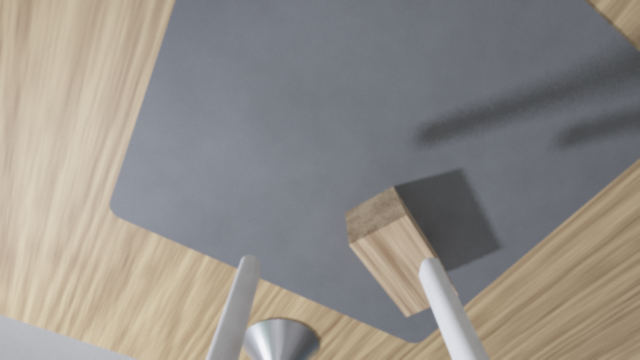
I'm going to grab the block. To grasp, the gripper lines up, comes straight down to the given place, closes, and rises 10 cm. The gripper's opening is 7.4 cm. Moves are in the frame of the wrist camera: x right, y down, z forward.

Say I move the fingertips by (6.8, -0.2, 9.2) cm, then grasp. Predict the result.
A finger hits the block on the way in.

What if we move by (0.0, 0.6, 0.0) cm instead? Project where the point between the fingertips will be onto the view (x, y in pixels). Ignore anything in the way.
(338, 278)

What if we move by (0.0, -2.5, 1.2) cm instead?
(338, 210)

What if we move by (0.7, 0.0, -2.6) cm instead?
(364, 285)

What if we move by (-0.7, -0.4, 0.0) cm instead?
(324, 257)

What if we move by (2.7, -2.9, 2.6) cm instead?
(385, 200)

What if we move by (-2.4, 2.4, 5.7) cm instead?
(297, 276)
